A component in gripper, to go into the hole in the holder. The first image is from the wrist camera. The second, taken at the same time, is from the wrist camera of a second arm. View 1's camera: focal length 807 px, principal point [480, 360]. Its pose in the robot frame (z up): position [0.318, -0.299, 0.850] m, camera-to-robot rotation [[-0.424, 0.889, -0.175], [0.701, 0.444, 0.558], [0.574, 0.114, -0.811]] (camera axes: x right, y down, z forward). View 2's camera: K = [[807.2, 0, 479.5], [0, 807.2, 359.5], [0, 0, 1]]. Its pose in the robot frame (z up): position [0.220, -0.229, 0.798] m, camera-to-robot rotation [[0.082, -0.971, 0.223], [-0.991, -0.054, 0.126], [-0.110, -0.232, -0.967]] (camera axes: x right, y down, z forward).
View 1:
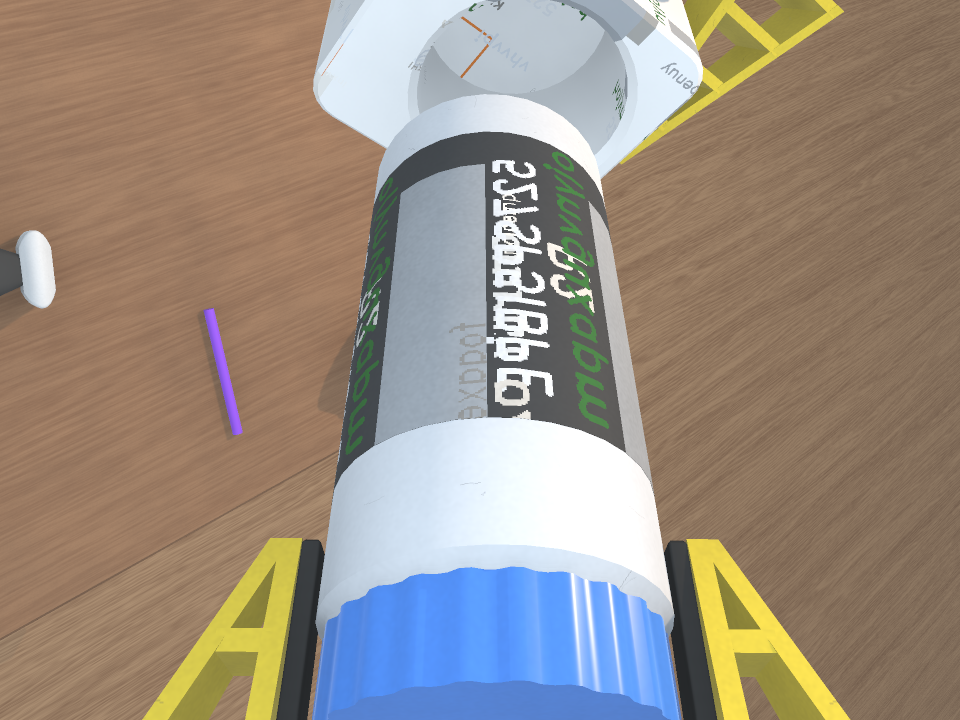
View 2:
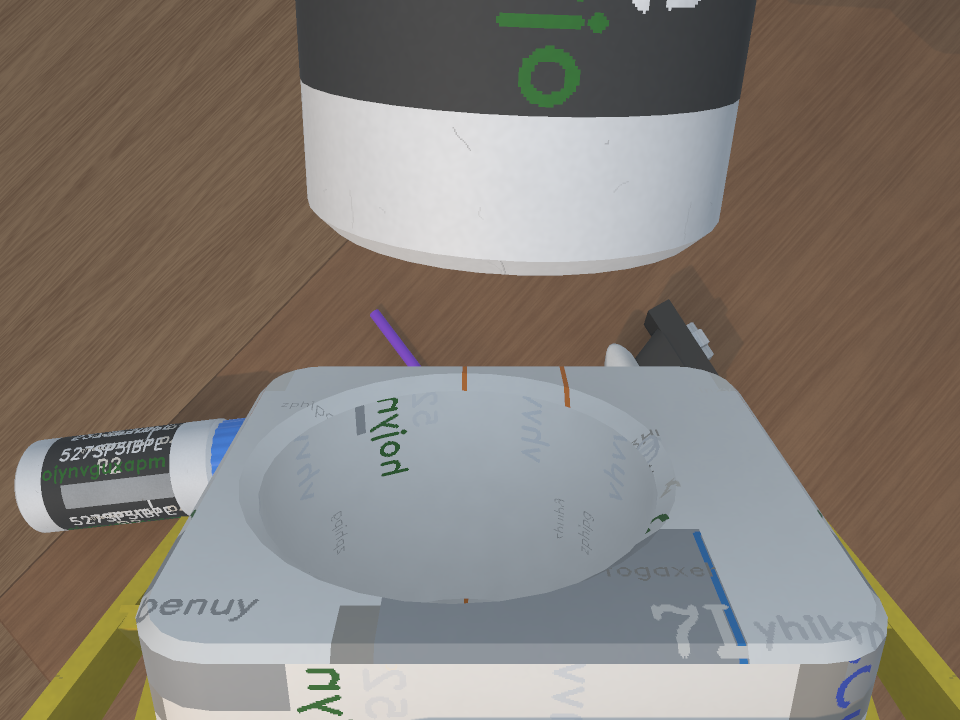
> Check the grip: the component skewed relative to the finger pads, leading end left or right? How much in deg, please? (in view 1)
0°
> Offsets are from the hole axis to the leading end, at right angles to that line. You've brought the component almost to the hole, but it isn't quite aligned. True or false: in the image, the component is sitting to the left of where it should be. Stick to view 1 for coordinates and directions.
True
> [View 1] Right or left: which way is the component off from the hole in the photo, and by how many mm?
Left, 8 mm
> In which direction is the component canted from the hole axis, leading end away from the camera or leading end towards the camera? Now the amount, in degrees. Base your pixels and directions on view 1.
3° away
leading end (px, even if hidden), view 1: [488, 189]
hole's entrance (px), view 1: [522, 104]
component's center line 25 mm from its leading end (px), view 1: [489, 271]
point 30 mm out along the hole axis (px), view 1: [527, 190]
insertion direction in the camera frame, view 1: [0.00, -0.78, 0.62]
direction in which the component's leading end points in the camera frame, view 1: [0.00, -0.74, 0.67]
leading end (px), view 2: [511, 213]
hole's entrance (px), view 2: [458, 460]
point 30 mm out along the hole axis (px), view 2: [455, 219]
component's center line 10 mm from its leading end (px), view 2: [516, 122]
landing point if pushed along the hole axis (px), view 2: [508, 440]
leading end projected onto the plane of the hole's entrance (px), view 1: [487, 105]
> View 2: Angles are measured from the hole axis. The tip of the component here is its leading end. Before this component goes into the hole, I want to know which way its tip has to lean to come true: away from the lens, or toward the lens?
Toward the lens
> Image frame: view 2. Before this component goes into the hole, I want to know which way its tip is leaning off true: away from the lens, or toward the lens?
Away from the lens
